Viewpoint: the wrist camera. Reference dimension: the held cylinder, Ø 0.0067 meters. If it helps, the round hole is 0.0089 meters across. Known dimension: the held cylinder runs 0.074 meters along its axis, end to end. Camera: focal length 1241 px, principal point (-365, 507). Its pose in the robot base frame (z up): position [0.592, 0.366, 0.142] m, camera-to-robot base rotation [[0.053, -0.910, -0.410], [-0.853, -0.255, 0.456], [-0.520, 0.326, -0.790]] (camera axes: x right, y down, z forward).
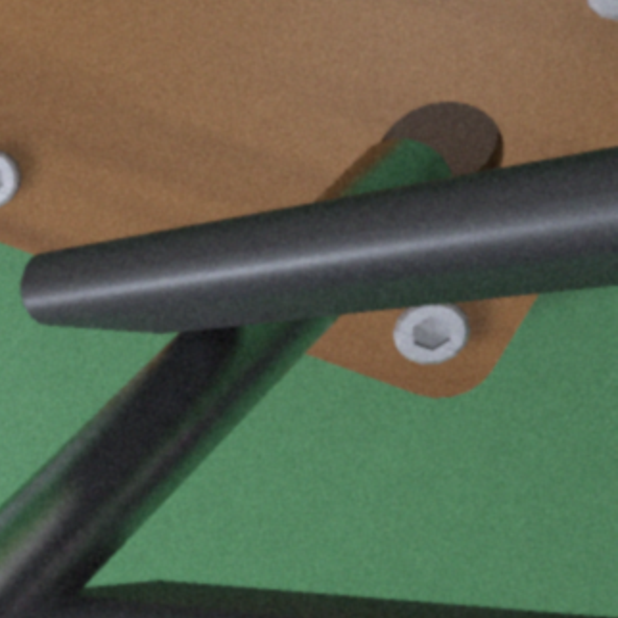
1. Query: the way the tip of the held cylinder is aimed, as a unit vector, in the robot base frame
[0.43, -0.29, -0.86]
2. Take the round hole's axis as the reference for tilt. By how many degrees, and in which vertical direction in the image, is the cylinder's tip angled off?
24° up
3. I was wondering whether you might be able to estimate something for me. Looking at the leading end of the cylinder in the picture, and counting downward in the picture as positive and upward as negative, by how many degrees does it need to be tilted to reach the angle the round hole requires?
+24°
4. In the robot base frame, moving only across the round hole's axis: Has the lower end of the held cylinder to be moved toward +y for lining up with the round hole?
no
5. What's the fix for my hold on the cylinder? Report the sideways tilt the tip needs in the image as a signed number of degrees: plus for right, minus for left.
-19°
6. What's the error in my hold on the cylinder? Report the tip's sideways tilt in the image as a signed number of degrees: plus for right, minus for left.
19°
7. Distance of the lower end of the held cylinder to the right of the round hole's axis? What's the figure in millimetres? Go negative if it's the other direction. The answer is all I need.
-2.1
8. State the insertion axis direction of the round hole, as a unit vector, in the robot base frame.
[0.00, 0.00, -1.00]
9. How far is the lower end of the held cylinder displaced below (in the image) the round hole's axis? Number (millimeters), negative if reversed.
0.2
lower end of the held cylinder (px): (402, 181)
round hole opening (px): (437, 158)
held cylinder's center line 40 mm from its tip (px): (77, 509)
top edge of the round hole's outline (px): (451, 101)
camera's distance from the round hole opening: 12.3 cm
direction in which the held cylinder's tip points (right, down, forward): [0.72, -0.59, 0.37]
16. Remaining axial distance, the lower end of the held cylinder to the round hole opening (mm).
Unclear when looking along the axis: about 8 to 21 mm. A side view would settle it.
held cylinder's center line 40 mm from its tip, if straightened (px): (374, 282)
